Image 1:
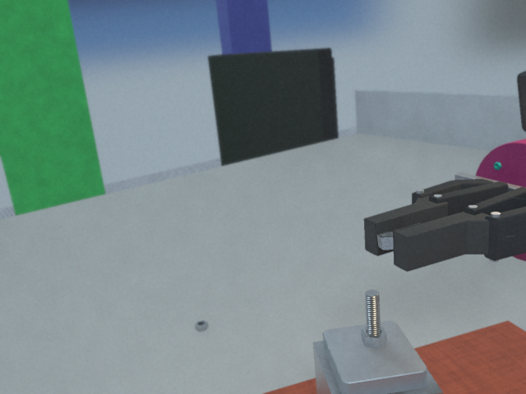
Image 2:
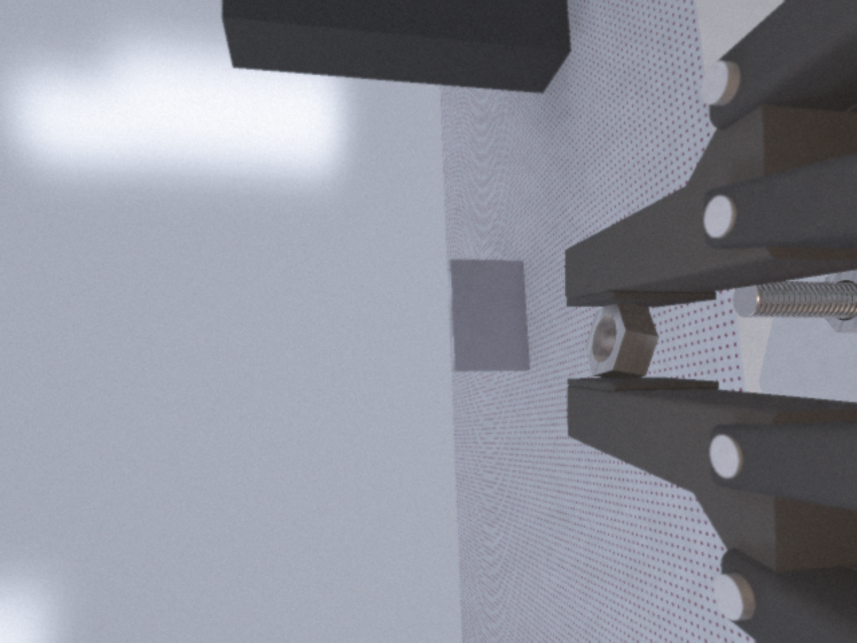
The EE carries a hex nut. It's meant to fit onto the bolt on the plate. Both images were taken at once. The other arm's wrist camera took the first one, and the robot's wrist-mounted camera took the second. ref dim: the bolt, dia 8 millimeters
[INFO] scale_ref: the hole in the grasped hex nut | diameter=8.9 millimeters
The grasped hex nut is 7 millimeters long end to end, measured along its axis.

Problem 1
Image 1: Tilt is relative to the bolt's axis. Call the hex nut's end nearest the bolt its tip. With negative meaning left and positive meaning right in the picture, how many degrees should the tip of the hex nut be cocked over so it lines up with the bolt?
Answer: -6°

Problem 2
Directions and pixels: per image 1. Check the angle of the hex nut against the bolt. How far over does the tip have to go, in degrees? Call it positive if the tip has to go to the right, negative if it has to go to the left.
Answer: -6°

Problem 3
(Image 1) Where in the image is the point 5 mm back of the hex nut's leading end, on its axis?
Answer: (391, 237)

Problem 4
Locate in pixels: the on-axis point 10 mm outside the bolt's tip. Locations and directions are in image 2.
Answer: (701, 298)

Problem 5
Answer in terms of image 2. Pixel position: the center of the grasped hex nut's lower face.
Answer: (636, 345)

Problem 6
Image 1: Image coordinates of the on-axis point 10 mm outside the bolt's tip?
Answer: (371, 276)

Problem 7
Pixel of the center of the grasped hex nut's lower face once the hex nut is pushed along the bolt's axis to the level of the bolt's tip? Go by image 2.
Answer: (772, 344)

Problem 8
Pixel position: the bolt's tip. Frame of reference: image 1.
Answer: (372, 292)

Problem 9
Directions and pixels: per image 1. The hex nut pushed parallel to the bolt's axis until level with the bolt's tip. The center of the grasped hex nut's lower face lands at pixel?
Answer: (393, 295)

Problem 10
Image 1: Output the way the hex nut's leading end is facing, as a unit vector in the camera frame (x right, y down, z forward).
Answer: [0.16, 0.98, 0.14]

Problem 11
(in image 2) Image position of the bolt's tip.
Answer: (744, 299)

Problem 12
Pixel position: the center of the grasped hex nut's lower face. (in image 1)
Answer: (392, 246)

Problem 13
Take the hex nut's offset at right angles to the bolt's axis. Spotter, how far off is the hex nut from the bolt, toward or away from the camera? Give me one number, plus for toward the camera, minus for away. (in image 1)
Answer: +3 mm

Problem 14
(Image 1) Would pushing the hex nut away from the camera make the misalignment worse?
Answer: No

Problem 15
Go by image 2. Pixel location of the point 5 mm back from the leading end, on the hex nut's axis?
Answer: (612, 340)

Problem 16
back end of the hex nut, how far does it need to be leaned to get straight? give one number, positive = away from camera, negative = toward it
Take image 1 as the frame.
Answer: -8°

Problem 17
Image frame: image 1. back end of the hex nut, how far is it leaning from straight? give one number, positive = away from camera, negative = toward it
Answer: +8°
